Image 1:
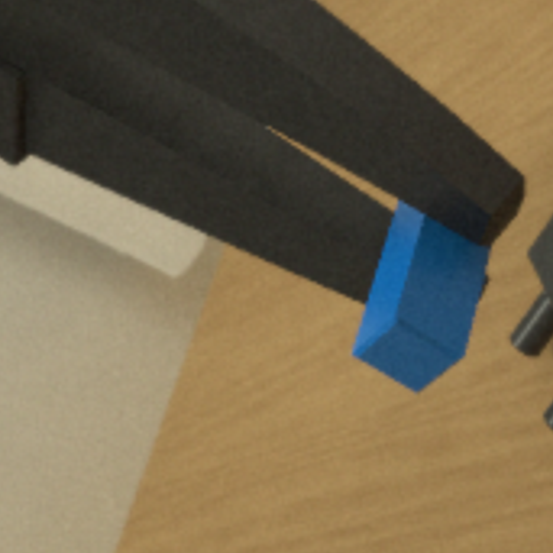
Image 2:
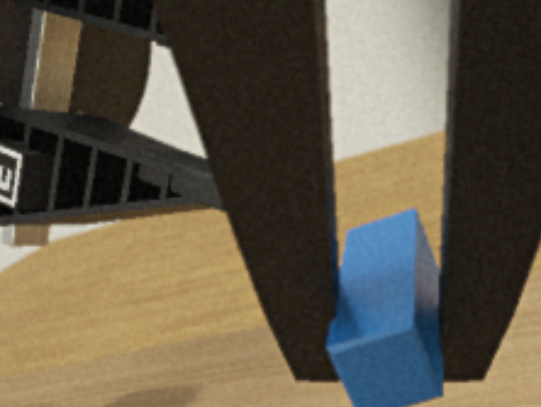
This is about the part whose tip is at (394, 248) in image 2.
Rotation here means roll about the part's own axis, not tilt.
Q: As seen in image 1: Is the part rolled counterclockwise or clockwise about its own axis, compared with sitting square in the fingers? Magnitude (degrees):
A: 20° clockwise
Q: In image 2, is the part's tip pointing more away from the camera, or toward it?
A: away
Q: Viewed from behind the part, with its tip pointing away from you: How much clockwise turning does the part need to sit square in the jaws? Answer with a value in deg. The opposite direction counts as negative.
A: 20
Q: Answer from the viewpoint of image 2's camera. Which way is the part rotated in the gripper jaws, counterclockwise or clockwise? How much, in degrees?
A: 20° counterclockwise
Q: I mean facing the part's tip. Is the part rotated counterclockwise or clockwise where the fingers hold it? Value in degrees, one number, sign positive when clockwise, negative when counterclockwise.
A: 20
